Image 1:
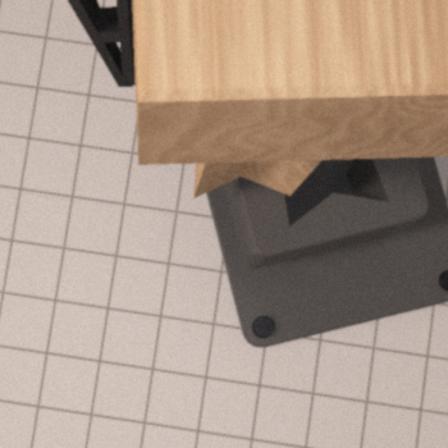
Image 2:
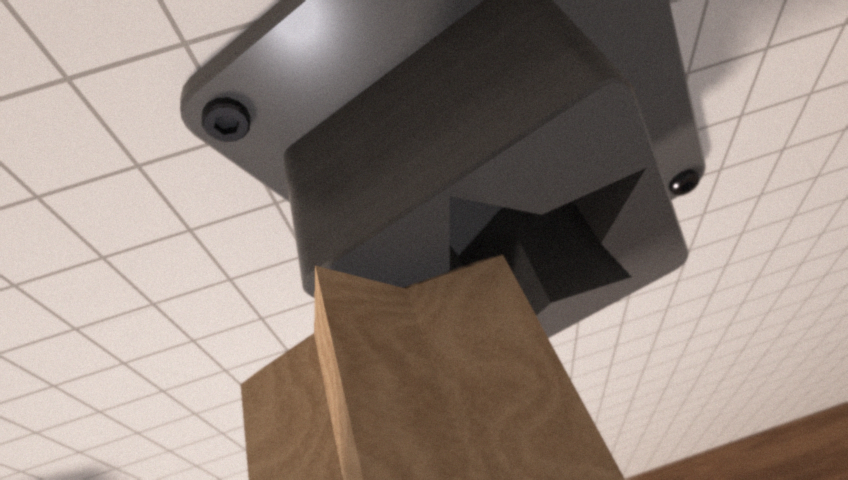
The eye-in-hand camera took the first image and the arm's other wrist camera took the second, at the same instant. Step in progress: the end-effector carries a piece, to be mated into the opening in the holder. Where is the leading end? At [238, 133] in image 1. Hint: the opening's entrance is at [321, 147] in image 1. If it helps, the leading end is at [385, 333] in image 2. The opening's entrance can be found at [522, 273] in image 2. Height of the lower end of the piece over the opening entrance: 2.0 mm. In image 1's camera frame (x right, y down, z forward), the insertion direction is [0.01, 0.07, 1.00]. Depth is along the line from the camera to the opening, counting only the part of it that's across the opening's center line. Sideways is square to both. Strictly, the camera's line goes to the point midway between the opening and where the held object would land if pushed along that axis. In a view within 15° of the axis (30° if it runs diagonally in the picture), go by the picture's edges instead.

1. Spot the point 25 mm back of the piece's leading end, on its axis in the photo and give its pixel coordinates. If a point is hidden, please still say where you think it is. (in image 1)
[256, 91]
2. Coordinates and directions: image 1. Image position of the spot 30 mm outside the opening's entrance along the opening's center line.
[355, 100]
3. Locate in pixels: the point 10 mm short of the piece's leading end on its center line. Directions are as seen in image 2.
[406, 400]
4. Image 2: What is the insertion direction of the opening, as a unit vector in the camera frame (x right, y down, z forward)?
[-0.26, -0.73, 0.63]
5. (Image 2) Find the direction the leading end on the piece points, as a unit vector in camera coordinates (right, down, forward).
[-0.30, -0.71, 0.64]
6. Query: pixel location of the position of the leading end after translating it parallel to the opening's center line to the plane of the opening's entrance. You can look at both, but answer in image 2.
[382, 320]
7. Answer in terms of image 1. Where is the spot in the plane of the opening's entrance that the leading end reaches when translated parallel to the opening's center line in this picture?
[237, 136]
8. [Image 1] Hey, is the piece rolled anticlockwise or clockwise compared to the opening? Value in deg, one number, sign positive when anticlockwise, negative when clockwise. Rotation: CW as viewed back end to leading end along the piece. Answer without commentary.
-12
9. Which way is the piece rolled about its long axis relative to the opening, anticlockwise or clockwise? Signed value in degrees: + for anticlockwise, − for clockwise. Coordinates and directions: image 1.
-12
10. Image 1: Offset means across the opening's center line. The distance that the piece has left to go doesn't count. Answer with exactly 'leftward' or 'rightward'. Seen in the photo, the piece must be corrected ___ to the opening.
rightward
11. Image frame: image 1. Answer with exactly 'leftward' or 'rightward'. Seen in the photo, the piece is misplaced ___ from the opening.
leftward
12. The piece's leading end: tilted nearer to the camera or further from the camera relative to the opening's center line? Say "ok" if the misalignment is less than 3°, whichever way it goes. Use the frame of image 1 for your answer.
ok
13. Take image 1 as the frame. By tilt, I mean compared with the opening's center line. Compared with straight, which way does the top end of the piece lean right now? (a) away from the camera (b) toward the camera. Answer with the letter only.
a
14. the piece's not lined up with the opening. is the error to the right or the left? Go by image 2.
to the left
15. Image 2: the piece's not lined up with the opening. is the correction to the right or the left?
to the right
